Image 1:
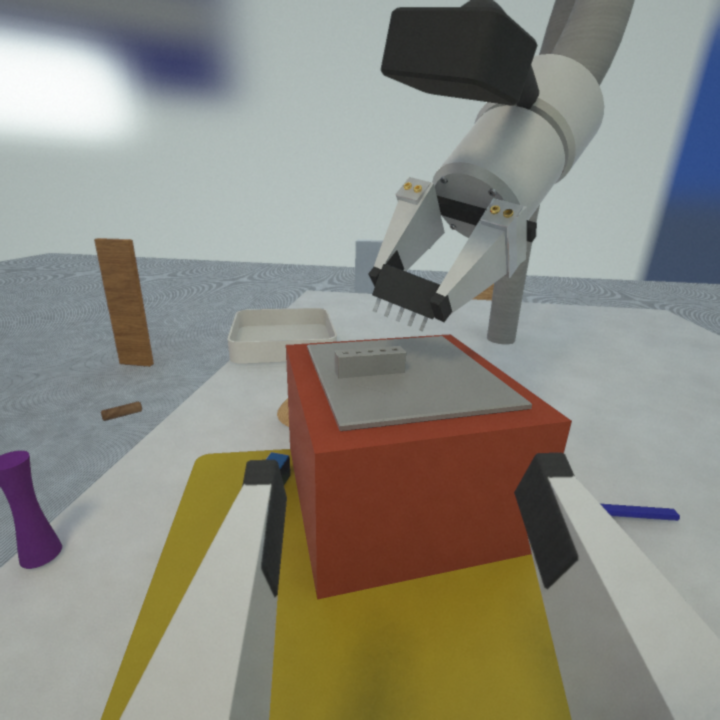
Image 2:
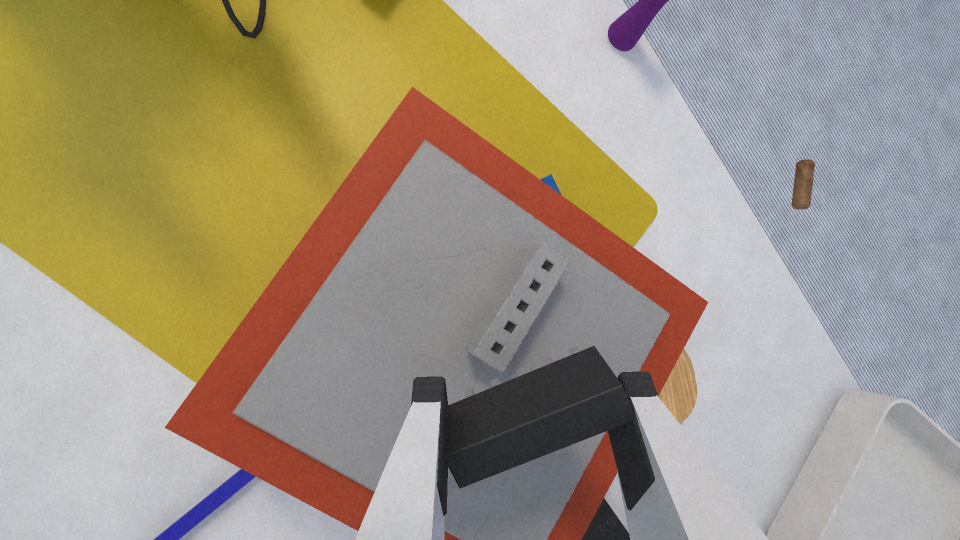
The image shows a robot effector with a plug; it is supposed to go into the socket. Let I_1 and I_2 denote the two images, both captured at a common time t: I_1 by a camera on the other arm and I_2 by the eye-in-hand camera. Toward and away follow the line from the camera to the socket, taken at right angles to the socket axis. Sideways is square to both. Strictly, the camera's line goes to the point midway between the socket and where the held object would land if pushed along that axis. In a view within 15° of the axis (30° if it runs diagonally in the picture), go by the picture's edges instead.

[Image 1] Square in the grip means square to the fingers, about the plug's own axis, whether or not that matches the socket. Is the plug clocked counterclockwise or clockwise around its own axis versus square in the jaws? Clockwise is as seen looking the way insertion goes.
Counterclockwise
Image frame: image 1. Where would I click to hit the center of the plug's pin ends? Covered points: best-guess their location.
[397, 321]
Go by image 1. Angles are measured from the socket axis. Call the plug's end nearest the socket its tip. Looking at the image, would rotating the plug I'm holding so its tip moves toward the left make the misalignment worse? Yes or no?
Yes
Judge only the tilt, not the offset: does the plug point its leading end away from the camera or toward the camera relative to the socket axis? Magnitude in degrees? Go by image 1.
Toward, 6 degrees
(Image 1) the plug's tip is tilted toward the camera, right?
yes
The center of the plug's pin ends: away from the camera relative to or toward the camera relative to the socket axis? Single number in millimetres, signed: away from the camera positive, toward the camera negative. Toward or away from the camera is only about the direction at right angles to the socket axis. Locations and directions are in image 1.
10
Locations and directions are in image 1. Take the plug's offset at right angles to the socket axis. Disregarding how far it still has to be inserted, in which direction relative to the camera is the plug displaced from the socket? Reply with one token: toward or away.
away
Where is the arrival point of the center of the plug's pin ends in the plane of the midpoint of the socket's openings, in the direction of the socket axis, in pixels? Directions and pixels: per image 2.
[505, 362]
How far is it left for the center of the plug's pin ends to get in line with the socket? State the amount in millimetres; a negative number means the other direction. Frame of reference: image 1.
16
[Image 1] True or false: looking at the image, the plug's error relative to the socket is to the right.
True
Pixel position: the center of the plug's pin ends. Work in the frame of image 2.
[521, 372]
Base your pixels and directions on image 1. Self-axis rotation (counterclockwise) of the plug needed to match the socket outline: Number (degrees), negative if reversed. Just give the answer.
32
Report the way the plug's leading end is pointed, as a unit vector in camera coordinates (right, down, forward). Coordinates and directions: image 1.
[-0.33, 0.90, 0.27]
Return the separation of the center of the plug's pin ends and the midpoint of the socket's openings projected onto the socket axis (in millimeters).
17 mm
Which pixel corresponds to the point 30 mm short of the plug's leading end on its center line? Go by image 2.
[538, 437]
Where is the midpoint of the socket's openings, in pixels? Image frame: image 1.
[370, 351]
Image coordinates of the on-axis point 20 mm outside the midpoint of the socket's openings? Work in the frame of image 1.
[371, 320]
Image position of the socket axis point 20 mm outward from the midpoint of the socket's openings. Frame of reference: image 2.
[544, 309]
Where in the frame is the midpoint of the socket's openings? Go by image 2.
[523, 306]
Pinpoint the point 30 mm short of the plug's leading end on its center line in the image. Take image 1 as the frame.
[415, 276]
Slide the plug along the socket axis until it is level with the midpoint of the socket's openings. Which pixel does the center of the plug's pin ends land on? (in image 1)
[395, 346]
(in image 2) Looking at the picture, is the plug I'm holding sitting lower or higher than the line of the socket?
lower
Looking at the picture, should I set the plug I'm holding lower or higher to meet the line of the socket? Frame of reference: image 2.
higher
